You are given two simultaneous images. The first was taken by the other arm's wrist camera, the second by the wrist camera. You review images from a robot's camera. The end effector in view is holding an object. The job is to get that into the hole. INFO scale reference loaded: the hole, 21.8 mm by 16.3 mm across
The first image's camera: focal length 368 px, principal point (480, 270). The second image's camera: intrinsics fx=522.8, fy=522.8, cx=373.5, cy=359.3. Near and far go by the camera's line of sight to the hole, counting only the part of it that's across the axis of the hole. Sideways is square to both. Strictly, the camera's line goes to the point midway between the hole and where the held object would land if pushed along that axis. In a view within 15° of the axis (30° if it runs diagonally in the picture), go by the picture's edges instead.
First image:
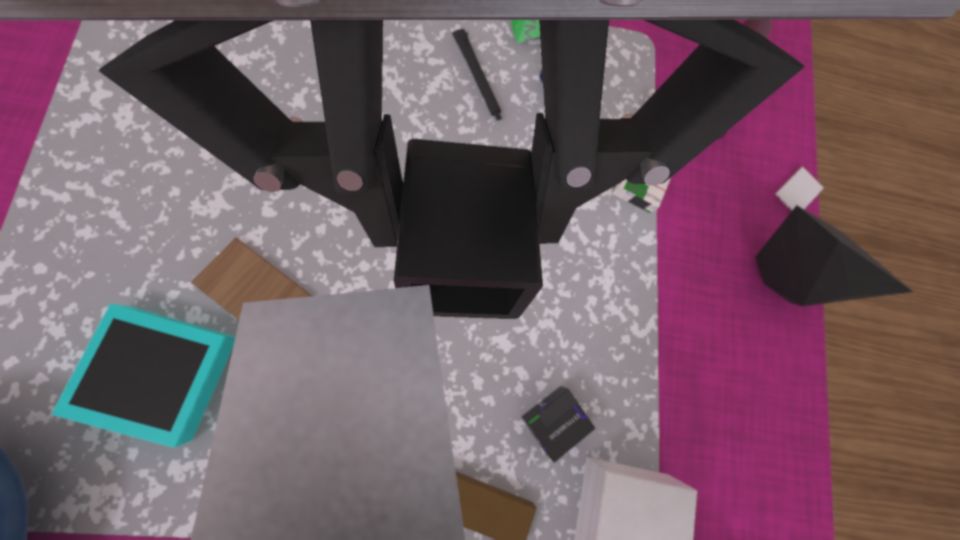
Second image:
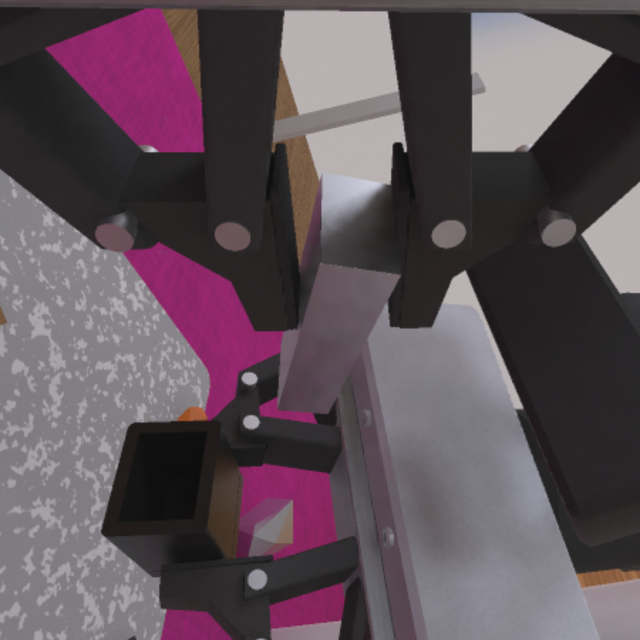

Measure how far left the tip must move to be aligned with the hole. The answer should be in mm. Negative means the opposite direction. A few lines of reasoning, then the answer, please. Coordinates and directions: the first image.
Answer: Tip at (350, 323), hole at (465, 301)
Gap along the axis ≈ 15.1 mm
Pushed straight in, it lands at (367, 206)
Its miss has a component of 96.1 px left
Scale that way ≈ 6.04 px/mm
Offset = 96.1 / 6.04 = 15.9 mm
Answer: -15.9
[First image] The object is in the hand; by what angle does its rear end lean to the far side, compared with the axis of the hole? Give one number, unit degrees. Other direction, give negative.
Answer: -14
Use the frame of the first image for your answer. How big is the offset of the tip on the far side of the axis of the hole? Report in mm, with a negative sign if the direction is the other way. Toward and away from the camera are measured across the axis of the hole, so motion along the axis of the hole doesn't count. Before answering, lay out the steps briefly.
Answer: The first image: tip at (350, 323), hole at (465, 301)
The second image: tip at (304, 377), hole at (165, 474)
Let g be the gap along the axis, d the offset away from the first image's camera, and s the offset to the right in the first image
s ≈ -15.9 mm
In the first image it looks 2.4 mm out along the axis: 0.94 g + 0.34 d + 0.04 s = 2.4
In the second image it looks 35.2 mm across the axis (right is positive): -0.78 d - 0.63 s = 35.2
Solving: g = 14.9 mm, d = -32.3 mm
Answer: -32.3
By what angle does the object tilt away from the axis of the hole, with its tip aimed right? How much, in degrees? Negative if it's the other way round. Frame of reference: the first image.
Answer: -9
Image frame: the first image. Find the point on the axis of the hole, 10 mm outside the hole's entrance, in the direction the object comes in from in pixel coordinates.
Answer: (464, 348)
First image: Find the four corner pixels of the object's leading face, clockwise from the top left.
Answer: (243, 302), (428, 284), (428, 338), (281, 356)
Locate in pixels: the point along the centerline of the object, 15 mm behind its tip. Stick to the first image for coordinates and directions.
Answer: (348, 479)
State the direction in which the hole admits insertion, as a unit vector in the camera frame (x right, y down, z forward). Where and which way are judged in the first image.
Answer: [-0.01, -0.91, 0.42]
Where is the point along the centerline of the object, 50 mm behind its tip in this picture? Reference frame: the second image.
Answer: (355, 234)
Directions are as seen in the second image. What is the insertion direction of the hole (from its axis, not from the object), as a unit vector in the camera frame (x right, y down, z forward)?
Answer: [-0.03, 0.60, 0.80]
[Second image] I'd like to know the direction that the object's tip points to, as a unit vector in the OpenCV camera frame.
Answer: [-0.27, 0.45, 0.85]
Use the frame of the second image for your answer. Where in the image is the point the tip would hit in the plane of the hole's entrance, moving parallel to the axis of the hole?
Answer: (308, 412)
